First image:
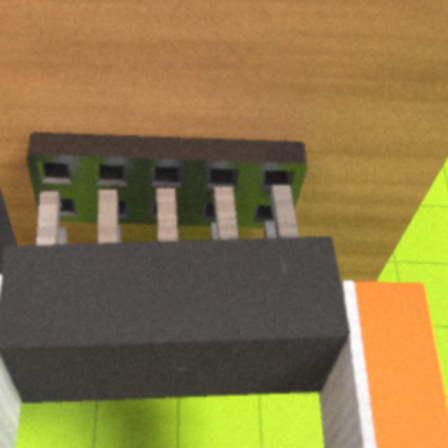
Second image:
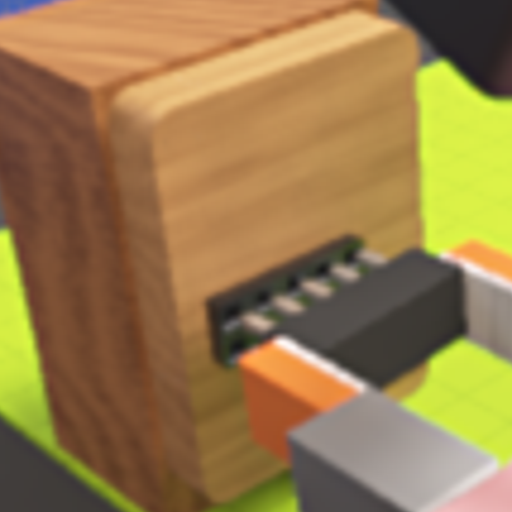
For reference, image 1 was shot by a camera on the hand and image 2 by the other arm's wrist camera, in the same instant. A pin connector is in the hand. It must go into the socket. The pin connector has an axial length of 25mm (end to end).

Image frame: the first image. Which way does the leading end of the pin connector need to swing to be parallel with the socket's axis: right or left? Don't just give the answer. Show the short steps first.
Leading end at [165, 212]
20 mm back along its center line: [171, 334]
If it were straight, that would be at [162, 336]
The difference has a component of 8.8 px right
At about 7.7 px/mm, that's 8.8 / 7.7 = 1.1 mm
Its back end leans asin(1.1 / 20) = 3° that way, so its leading end points left
Final answer: Right
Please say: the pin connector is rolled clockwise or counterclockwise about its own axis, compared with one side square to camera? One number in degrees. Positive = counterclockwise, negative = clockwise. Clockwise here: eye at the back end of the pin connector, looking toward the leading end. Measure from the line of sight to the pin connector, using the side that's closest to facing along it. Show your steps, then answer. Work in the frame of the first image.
Across its leading end, its midline runs from [46, 216] to [284, 209]
Square to the camera, that would run from [46, 218] to [284, 206]
So it's rolled about 2° clockwise
Final answer: -2
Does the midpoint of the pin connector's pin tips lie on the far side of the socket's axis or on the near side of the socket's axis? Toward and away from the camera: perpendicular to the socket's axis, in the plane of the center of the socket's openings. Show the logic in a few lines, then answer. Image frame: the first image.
The first image: leading end at [165, 212], socket at [166, 194]
The second image: leading end at [309, 305], socket at [297, 302]
Let g be the gap along the axis, d the offset away from the first image's camera, and s the offset to the right in the first image
s ≈ 0.0 mm
In the first image it looks 2.6 mm out along the axis: 0.78 g + 0.62 d = 2.6
In the second image it looks -0.8 mm across the axis (down is positive): 0.71 d - 0.7 s = -0.8
Solving: g = 4.2 mm, d = -1.1 mm
Final answer: Near side
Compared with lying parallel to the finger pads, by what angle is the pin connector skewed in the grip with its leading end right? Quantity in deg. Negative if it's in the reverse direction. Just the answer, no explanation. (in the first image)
-3
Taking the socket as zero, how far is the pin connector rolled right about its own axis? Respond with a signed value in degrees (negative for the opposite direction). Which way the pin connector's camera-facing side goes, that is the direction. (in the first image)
-1
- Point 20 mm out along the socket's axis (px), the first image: [163, 312]
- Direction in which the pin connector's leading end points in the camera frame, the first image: [-0.04, -0.86, 0.51]
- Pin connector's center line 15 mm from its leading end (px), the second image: [360, 327]
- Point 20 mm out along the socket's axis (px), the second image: [360, 337]
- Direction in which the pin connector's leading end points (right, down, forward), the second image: [-0.74, -0.33, 0.59]
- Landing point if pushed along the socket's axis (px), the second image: [296, 298]
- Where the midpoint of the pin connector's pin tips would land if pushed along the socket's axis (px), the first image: [166, 189]
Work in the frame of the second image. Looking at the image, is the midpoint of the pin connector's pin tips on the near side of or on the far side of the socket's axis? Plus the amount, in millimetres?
0.7 mm to the near side
